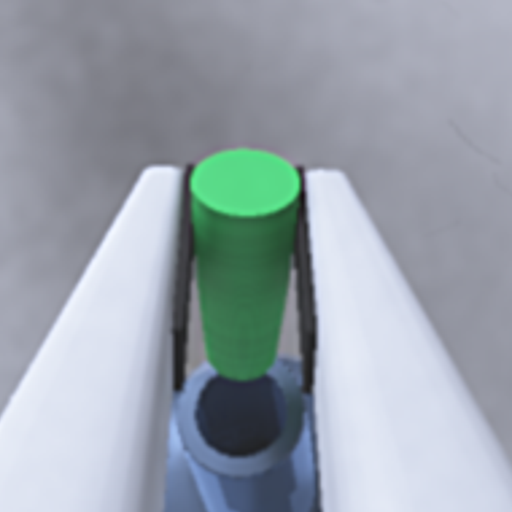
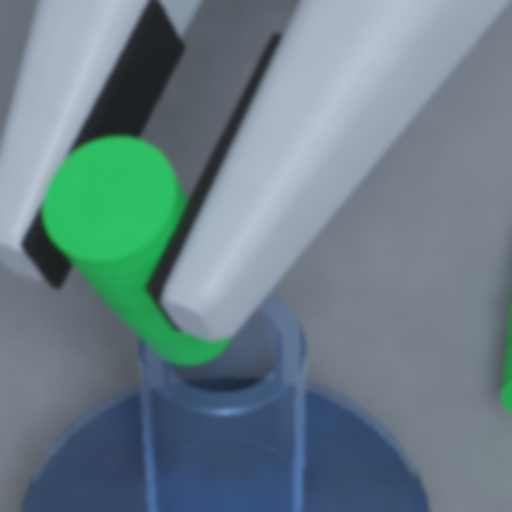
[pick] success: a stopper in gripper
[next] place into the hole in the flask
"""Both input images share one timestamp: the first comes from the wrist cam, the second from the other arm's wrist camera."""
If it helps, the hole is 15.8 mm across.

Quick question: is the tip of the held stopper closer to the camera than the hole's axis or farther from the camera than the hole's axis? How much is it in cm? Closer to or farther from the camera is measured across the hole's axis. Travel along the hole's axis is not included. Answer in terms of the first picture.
0.53 cm farther
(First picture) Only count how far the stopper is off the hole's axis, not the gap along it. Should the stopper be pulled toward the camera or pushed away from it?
pulled
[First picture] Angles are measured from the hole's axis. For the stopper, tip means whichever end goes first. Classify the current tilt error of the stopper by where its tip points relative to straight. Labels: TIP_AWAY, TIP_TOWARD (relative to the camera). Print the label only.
TIP_TOWARD
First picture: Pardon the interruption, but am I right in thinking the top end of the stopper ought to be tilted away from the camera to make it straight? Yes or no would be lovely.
No
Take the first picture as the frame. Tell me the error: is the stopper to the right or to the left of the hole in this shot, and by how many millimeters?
To the right, 2.3 millimeters
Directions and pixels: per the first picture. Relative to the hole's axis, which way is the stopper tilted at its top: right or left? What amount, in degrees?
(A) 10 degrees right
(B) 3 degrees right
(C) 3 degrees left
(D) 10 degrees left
A
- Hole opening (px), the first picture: [240, 410]
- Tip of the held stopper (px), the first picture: [241, 351]
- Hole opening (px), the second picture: [222, 345]
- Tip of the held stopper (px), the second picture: [192, 322]
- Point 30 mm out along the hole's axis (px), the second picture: [219, 192]
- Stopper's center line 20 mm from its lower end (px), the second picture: [146, 254]
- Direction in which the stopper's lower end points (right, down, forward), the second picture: [0.21, 0.40, 0.89]
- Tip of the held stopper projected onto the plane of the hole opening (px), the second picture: [194, 372]
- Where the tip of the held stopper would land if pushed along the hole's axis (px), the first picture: [247, 378]
